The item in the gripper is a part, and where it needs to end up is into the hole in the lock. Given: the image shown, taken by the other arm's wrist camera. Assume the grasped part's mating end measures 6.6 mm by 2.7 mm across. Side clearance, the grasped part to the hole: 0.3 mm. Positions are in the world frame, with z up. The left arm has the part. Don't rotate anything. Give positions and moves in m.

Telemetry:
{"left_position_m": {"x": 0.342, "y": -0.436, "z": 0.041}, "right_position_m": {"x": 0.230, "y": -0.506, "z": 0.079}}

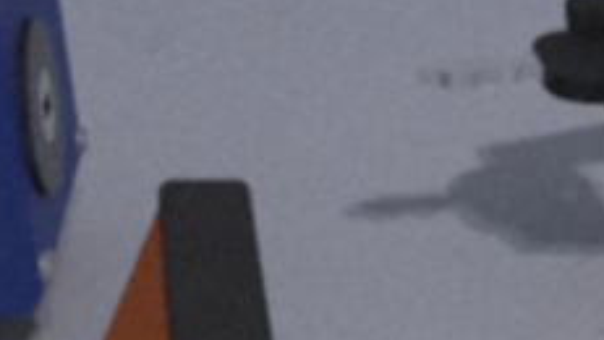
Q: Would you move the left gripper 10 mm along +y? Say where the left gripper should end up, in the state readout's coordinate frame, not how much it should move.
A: {"x": 0.342, "y": -0.426, "z": 0.041}
